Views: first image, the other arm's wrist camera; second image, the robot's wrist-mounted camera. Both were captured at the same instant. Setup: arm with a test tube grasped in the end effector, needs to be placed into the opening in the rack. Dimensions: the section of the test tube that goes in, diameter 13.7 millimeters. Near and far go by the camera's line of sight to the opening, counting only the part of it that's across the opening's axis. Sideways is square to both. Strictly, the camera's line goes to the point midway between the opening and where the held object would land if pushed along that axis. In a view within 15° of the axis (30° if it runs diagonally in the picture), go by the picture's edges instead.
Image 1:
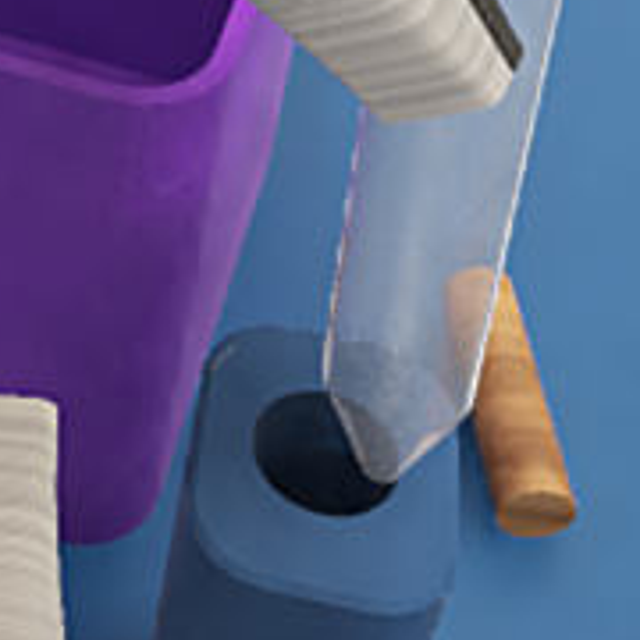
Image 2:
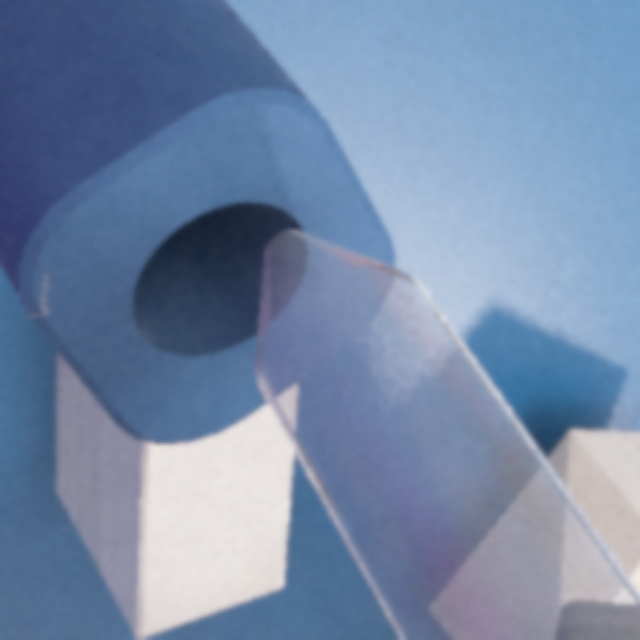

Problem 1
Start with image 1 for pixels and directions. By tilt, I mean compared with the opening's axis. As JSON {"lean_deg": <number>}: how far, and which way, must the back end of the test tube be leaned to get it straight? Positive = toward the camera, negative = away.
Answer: {"lean_deg": 4}
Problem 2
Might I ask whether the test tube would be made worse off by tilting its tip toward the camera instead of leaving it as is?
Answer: Yes
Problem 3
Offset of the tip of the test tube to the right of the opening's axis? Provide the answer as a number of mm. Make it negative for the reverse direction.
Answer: 5.3
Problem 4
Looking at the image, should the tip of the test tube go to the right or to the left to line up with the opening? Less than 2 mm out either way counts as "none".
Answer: left
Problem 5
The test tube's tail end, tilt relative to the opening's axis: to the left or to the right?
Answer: left
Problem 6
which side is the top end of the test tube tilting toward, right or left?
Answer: left
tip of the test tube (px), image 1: (380,468)
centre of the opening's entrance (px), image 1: (325,451)
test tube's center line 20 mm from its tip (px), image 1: (408,317)
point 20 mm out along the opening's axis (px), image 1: (361,315)
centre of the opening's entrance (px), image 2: (222,280)
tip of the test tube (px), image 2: (286,248)
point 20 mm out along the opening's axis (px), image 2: (340,448)
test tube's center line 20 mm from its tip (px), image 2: (388,409)
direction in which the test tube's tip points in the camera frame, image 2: [-0.48, -0.48, 0.73]
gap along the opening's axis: 0.3 mm
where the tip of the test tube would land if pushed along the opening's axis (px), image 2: (284,246)
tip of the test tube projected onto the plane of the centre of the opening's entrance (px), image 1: (380,470)
